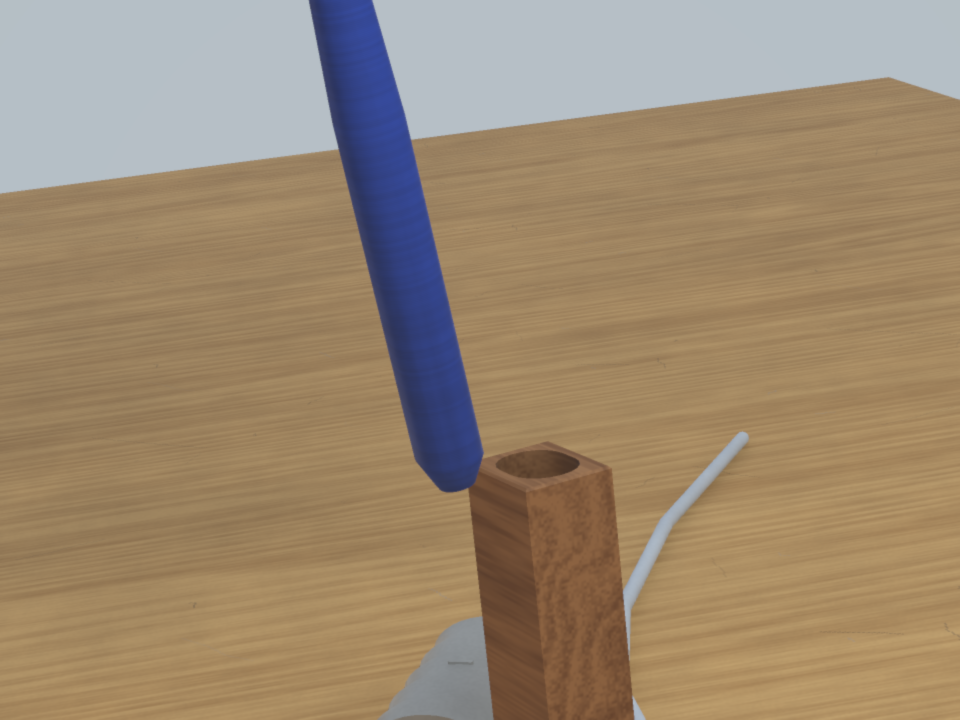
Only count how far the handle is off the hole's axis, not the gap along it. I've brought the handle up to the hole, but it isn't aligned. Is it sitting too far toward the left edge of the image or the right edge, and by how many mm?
The left edge, 11.9 mm

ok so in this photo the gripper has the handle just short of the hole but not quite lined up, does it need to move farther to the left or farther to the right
farther to the right

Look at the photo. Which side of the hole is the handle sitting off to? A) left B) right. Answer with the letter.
A

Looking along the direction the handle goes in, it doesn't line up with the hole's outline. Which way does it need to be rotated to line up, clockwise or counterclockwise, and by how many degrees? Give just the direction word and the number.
counterclockwise 11

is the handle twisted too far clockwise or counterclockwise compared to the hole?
clockwise

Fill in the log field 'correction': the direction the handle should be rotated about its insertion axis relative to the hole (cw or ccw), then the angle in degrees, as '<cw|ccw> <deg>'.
ccw 11

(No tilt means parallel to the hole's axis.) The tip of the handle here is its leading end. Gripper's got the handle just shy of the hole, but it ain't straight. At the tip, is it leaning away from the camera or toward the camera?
Away

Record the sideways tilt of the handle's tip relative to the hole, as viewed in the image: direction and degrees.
Right, 6°

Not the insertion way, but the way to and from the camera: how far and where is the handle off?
19.5 mm too close to the camera
